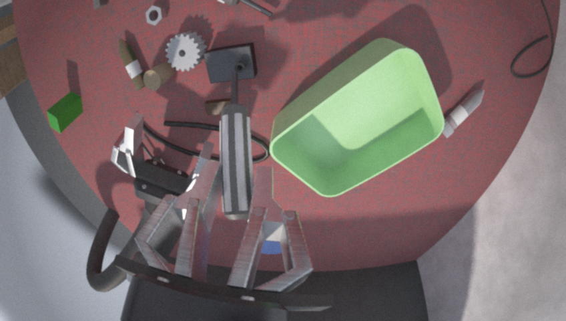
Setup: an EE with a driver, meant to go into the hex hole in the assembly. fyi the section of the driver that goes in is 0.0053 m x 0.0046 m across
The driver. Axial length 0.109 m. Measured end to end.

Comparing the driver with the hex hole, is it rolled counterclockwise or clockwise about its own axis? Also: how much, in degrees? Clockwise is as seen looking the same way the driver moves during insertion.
Unclear from this view: probably between 33° clockwise and 9° counterclockwise. A closer look or another angle would help.

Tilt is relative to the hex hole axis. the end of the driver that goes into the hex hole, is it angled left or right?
left

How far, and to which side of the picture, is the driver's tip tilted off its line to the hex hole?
8° to the left

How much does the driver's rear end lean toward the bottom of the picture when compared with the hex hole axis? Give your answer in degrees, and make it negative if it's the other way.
+33

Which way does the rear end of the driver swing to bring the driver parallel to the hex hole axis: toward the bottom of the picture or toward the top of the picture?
up
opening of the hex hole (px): (239, 67)
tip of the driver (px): (234, 73)
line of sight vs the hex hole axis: 21°
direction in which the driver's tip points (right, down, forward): [-0.10, -0.96, 0.24]
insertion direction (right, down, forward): [0.05, -0.67, 0.74]
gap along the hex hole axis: 18.9 mm
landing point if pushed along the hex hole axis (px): (240, 67)
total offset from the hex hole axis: 1.0 mm
